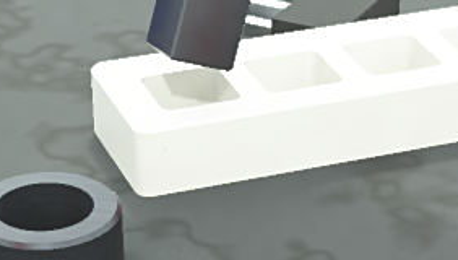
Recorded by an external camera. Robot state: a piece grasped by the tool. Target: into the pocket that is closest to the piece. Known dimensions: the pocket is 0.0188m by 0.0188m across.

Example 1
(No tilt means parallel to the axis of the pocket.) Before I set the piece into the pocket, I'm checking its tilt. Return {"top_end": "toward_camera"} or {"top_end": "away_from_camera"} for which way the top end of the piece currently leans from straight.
{"top_end": "away_from_camera"}

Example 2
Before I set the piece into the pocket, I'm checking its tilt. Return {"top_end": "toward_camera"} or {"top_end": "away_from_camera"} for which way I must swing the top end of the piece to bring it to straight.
{"top_end": "toward_camera"}

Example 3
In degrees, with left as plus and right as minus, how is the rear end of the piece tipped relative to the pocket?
-16°

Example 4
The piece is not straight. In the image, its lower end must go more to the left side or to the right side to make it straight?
right
